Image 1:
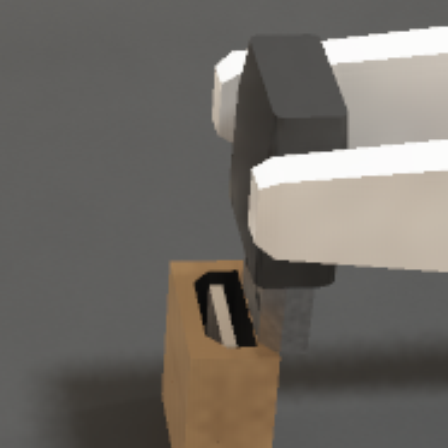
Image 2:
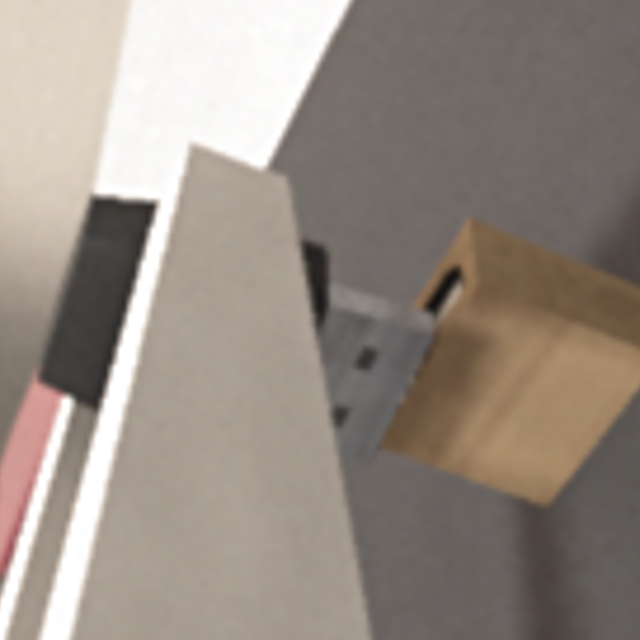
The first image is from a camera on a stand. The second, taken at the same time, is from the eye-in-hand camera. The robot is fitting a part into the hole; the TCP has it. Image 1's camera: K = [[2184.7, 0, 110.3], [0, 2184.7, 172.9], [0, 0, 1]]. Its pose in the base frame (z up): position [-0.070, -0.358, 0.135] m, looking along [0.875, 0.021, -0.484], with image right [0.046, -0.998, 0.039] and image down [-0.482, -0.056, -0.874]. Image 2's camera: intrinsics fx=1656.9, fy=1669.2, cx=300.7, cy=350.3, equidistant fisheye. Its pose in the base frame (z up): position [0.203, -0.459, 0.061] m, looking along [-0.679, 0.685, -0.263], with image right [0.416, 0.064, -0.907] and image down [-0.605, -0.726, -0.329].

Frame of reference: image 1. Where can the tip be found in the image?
(271, 312)
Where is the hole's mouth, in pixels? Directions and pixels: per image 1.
(223, 307)
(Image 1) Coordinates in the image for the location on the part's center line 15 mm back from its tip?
(285, 189)
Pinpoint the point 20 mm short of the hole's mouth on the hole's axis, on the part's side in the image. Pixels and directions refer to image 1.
(236, 133)
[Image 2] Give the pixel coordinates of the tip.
(401, 384)
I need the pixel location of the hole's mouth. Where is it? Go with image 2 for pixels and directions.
(419, 332)
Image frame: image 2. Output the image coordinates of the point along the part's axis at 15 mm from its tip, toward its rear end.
(223, 333)
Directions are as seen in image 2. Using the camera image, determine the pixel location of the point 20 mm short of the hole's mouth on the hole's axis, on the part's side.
(192, 247)
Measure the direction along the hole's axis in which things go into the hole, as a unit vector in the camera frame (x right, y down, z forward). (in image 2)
[0.91, 0.33, 0.26]
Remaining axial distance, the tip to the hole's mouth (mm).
1 mm
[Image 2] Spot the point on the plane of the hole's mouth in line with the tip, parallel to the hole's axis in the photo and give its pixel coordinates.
(410, 387)
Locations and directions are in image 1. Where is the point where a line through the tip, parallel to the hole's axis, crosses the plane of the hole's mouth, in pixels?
(270, 318)
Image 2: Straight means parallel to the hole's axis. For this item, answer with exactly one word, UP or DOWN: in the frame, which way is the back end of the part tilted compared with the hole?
DOWN
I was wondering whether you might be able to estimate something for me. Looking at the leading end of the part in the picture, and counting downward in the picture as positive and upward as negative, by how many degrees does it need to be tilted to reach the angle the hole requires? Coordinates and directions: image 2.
+4°
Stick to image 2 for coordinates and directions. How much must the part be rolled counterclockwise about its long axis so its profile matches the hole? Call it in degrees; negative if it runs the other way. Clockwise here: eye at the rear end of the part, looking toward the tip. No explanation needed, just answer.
-2
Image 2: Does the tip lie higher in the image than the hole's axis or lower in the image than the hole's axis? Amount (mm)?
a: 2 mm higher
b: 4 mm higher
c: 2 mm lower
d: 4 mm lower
d
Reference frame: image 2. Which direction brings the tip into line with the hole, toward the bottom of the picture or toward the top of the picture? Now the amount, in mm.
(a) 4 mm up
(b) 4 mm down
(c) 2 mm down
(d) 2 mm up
a
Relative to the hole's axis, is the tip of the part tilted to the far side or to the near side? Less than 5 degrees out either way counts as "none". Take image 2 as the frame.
none
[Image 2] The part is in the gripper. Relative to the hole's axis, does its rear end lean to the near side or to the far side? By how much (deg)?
3 degrees to the far side
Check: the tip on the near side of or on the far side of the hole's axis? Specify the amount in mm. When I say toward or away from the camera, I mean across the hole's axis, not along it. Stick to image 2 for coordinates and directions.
2 mm to the near side
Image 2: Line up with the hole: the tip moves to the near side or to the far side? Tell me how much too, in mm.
2 mm to the far side
